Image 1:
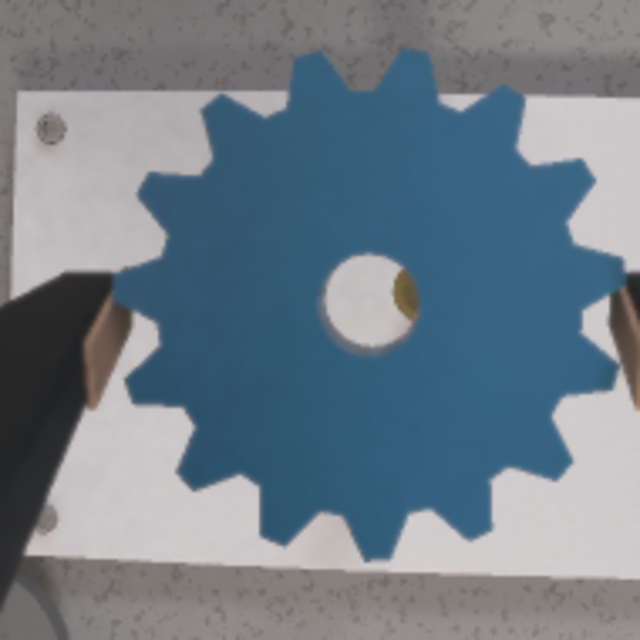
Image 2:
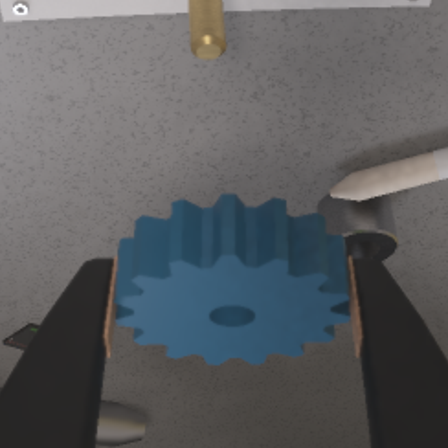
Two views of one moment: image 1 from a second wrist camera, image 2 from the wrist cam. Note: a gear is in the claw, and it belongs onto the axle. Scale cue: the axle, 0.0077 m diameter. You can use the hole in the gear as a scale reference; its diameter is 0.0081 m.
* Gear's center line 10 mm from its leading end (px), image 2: [232, 307]
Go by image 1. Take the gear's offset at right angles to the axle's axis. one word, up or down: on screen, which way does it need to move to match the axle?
up
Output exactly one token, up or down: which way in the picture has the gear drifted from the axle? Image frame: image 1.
down
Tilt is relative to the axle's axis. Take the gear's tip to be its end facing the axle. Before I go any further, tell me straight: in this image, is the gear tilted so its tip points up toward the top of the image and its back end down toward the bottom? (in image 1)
Yes
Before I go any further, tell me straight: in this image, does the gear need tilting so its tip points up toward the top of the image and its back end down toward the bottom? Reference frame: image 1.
No
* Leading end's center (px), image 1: [372, 299]
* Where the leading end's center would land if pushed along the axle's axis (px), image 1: [412, 299]
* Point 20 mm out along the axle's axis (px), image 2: [214, 127]
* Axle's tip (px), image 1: [425, 291]
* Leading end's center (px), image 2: [232, 258]
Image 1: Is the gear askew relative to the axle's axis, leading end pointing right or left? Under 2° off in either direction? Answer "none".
Left
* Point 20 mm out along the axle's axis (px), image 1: [413, 290]
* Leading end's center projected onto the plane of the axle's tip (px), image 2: [215, 48]
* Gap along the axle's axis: 50.3 mm
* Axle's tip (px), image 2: [208, 52]
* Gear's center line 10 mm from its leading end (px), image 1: [369, 304]
